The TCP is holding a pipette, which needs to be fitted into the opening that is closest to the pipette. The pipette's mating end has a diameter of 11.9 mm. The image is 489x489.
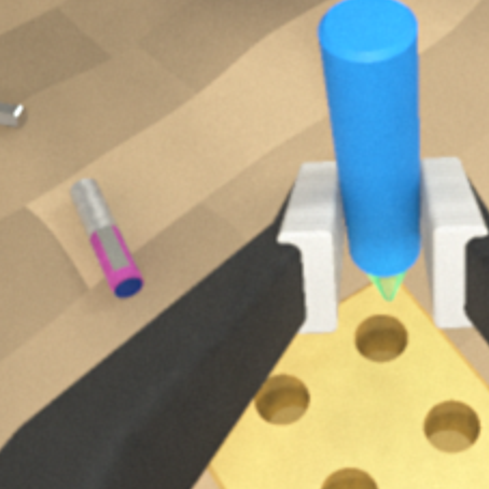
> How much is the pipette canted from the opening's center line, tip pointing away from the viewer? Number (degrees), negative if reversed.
0
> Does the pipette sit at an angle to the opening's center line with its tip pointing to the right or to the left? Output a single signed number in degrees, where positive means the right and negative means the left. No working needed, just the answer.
1
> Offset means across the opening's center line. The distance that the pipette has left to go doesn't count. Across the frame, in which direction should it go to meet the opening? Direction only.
left
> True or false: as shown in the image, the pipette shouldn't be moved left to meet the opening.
False
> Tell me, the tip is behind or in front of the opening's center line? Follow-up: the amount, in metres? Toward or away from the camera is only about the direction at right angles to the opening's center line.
0.0039 m behind
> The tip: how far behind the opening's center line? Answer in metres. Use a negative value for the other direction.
0.0039
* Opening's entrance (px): [381, 338]
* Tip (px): [388, 297]
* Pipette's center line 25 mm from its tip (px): [383, 233]
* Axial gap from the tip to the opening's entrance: 0.0118 m
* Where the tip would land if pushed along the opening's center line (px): [389, 322]
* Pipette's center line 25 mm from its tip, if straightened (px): [386, 233]
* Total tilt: 1°
